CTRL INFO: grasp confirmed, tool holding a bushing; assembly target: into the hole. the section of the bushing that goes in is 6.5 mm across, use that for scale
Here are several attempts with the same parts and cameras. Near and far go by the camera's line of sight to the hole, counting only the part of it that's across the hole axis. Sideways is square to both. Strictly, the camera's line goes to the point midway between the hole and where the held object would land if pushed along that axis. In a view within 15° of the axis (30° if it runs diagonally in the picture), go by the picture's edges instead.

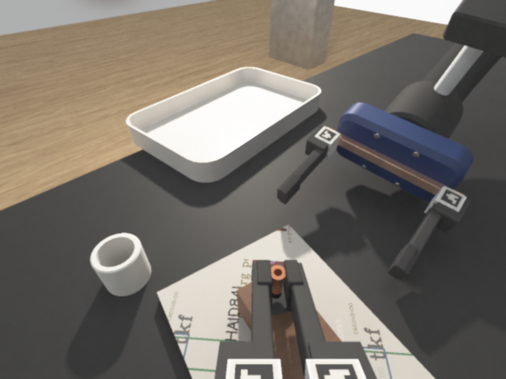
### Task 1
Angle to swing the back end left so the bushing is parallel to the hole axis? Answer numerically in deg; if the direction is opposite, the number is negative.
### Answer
0

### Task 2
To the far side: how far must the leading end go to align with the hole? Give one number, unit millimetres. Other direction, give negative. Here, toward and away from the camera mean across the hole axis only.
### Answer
-0.1

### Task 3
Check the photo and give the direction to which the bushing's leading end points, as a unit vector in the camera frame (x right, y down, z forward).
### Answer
[0.00, 0.74, 0.67]

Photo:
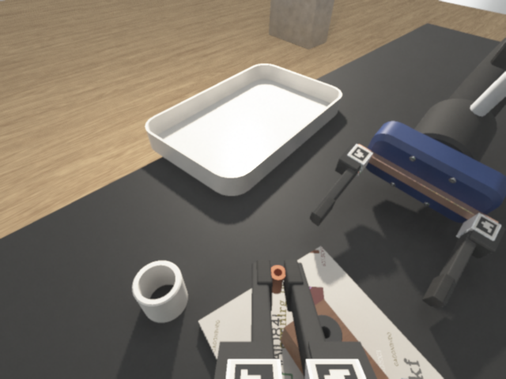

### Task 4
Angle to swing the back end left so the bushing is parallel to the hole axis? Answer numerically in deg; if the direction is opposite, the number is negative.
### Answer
-3

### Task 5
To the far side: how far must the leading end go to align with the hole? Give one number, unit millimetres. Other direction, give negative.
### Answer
-1.0

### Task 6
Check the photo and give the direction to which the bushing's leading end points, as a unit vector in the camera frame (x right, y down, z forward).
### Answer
[0.00, 0.74, 0.67]

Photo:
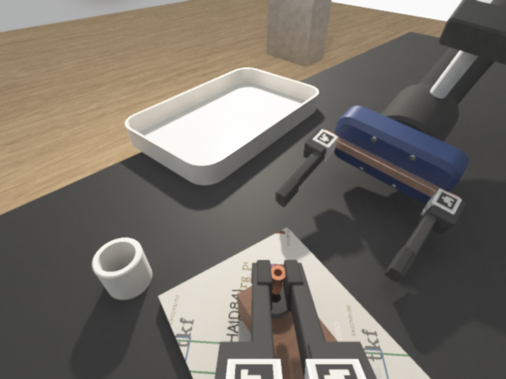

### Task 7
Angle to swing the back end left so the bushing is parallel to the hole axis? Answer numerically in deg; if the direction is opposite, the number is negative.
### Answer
0

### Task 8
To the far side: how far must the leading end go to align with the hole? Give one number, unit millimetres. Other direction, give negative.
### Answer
-0.1

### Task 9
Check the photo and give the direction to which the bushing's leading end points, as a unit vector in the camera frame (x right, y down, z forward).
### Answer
[0.00, 0.73, 0.68]

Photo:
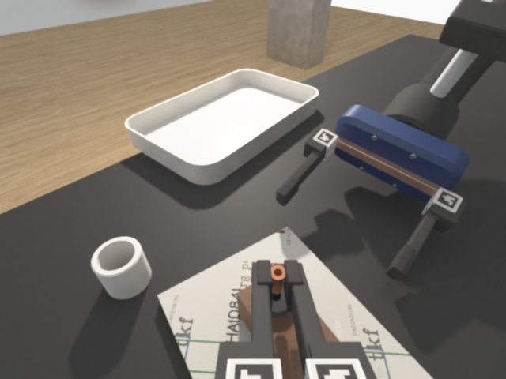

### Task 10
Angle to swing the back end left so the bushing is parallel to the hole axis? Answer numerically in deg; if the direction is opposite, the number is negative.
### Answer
0

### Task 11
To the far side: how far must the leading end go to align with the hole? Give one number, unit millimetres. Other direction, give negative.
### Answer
0.0

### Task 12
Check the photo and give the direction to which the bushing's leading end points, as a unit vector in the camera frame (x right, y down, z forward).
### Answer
[0.00, 0.74, 0.67]
